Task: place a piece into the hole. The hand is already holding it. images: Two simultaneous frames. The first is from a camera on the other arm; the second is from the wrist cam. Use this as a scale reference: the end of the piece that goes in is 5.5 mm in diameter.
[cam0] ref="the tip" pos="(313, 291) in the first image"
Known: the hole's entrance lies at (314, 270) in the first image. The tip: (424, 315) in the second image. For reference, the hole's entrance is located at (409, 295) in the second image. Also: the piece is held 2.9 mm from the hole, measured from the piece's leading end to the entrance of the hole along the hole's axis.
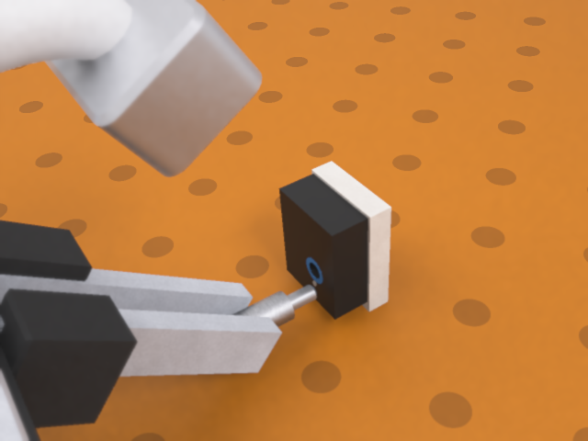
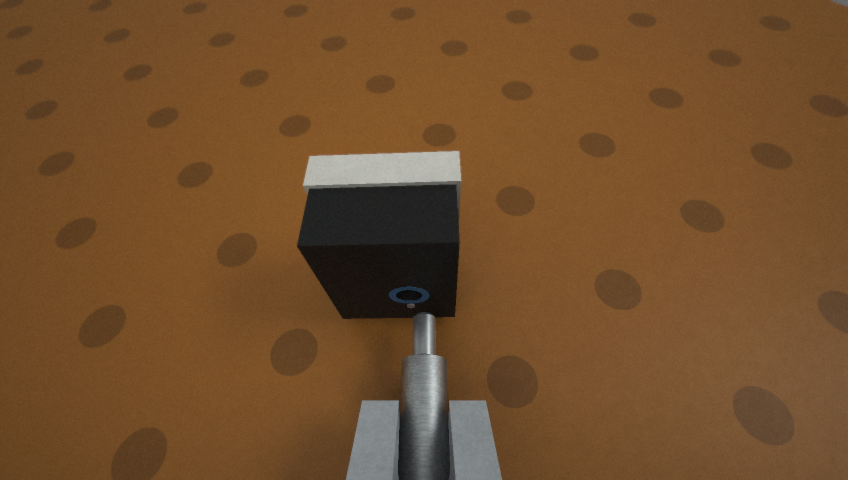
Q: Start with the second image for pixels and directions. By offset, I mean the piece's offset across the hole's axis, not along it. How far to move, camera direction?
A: 5.1 mm toward the camera.
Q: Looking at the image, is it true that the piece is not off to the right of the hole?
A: No
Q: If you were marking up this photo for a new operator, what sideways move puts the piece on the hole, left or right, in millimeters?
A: Left, 3.7 mm
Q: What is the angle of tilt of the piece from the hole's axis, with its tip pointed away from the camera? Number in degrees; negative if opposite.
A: 1
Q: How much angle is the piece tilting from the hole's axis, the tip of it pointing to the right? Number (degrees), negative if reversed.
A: 0
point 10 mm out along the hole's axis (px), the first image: (289, 283)
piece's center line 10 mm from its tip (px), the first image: (288, 303)
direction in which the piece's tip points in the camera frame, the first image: [0.84, -0.38, 0.39]
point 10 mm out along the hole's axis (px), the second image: (408, 337)
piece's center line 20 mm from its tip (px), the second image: (424, 403)
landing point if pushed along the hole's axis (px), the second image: (424, 304)
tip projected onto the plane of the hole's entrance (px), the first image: (320, 287)
